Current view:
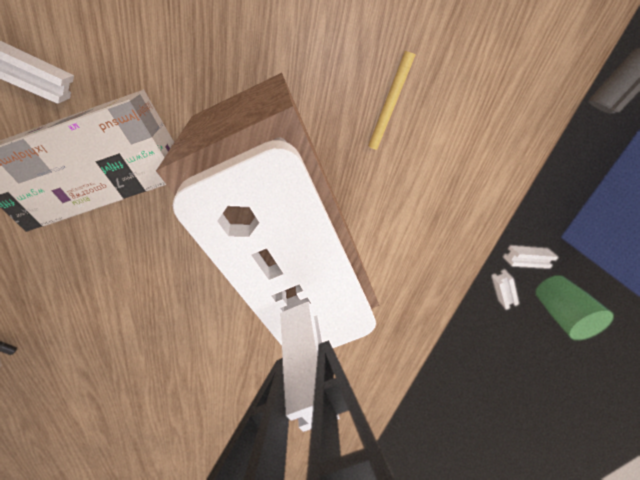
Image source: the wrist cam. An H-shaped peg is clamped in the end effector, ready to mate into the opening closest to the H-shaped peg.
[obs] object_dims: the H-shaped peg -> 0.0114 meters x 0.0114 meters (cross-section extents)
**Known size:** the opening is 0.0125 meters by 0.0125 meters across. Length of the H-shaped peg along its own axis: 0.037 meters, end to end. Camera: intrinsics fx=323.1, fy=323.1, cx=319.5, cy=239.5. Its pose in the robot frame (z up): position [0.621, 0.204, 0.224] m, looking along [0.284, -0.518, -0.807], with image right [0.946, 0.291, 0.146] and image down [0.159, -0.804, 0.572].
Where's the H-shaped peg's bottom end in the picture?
x=300, y=316

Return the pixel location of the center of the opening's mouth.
x=291, y=299

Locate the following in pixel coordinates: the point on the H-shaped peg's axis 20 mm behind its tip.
x=306, y=363

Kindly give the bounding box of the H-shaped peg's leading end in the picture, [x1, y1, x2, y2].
[281, 302, 319, 329]

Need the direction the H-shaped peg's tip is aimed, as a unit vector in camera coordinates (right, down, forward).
[-0.15, -0.57, 0.81]

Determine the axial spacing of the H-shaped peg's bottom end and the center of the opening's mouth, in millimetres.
12

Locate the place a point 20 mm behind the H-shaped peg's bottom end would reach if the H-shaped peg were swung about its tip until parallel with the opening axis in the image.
x=306, y=363

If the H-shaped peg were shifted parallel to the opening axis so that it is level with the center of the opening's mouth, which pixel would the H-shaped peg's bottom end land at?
x=297, y=293

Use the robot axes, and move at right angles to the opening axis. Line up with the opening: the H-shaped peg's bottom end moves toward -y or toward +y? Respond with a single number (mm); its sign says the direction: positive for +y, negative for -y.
-4

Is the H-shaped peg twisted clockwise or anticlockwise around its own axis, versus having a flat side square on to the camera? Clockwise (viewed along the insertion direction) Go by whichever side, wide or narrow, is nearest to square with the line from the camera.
Anticlockwise

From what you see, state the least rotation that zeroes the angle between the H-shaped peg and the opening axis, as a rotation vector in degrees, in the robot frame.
[0, 0, 0]

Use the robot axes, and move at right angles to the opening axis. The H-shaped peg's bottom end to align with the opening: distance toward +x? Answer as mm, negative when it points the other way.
-2

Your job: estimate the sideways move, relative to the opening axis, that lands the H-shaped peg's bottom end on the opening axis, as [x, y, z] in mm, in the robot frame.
[-1.6, -3.9, 0.0]

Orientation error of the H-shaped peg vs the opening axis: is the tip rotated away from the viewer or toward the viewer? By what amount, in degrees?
0°

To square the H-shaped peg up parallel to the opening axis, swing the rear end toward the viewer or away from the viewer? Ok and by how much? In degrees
0°

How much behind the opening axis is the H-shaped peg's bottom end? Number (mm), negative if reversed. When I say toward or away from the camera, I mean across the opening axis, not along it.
-3

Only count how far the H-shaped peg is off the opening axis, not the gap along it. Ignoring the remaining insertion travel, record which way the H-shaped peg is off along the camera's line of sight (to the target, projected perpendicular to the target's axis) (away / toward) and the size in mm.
Toward, 3 mm

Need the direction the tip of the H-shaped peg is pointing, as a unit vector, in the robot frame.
[0.00, 0.00, -1.00]
